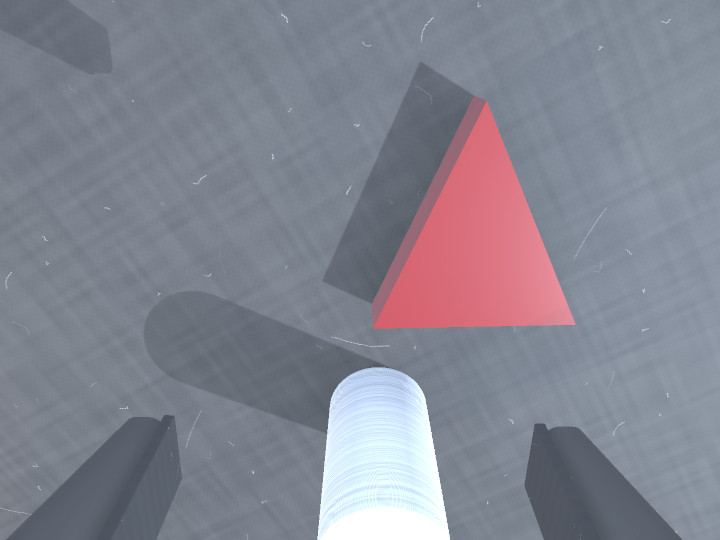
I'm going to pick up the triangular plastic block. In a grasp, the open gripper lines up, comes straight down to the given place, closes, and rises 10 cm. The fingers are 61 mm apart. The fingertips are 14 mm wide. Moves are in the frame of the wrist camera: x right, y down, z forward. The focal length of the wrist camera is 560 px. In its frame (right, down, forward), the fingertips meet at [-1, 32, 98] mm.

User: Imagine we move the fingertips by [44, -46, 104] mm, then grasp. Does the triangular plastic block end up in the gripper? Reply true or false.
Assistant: true

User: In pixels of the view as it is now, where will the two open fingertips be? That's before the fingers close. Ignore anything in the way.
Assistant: [393, 228] and [562, 232]

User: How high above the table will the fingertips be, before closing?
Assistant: 10 mm
